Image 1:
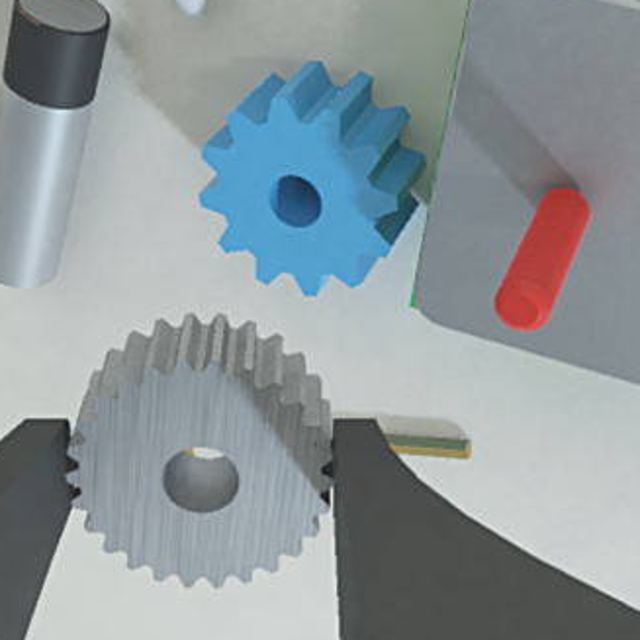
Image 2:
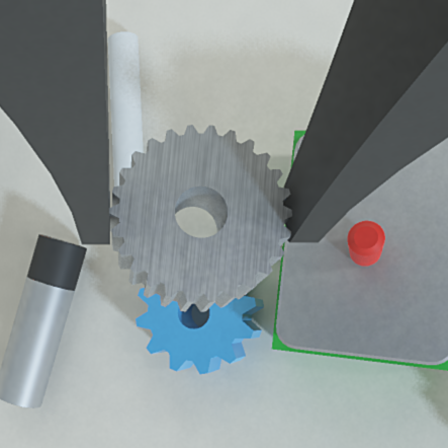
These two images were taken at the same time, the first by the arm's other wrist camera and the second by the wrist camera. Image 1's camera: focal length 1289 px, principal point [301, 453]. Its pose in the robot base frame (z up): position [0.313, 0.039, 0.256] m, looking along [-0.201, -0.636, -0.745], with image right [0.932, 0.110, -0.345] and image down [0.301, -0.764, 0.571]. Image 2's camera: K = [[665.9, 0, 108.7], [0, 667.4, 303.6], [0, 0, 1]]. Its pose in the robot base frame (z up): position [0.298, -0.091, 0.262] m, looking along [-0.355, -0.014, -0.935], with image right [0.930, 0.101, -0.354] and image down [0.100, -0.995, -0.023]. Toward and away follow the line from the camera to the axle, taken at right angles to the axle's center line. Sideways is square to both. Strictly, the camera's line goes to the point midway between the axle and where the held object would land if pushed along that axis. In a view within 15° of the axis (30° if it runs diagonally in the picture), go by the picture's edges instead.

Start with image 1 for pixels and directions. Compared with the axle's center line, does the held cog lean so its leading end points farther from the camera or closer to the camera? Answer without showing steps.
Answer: farther
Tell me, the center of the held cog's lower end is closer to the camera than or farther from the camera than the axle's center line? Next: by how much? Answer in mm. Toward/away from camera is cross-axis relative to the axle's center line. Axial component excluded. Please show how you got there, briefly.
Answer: Leading end at [207, 427], axle at [519, 311]
Gap along the axis ≈ 43.4 mm
Pushed straight on, it lands at [311, 281]
Its miss has a component of 79.3 px farther from the camera
Scale that way ≈ 5.22 px/mm
Offset = 79.3 / 5.22 = 15.2 mm
=> farther, 15.2 mm
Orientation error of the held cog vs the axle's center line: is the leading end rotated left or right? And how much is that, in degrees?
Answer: left, 16°
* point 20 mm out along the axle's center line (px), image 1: [490, 378]
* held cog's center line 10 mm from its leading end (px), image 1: [202, 464]
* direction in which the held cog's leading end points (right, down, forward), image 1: [0.00, -0.52, 0.86]
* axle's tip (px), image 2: [366, 237]
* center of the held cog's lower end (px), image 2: [192, 230]
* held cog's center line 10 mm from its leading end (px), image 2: [198, 217]
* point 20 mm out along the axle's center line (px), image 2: [366, 227]
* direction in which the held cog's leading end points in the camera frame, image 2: [0.01, 0.14, 0.99]
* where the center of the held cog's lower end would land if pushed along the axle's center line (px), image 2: [230, 250]
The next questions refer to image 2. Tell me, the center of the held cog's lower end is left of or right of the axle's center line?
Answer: left
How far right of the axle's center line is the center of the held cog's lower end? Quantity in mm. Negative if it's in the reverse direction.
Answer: -35.0
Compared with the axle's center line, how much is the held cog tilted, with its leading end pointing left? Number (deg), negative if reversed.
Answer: 20
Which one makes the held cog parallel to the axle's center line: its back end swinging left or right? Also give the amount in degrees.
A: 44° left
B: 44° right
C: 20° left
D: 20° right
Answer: C
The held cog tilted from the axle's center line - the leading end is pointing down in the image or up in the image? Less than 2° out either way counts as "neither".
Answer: down
